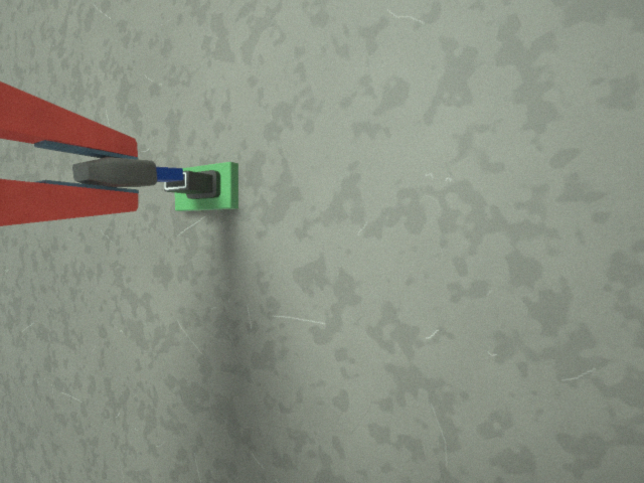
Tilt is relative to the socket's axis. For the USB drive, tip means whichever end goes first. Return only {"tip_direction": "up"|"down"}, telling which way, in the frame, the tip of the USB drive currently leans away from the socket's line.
{"tip_direction": "up"}
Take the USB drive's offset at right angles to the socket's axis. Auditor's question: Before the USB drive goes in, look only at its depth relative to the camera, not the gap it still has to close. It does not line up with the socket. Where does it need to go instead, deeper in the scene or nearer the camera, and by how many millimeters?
Deeper in the scene, 5.4 mm
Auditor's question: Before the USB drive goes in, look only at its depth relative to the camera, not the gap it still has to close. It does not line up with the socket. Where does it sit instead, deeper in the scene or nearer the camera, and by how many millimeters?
Nearer the camera, 5.4 mm
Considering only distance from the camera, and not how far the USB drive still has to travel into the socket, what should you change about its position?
Move it farther from the camera
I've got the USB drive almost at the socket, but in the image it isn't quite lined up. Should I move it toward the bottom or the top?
bottom
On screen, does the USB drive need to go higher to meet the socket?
No
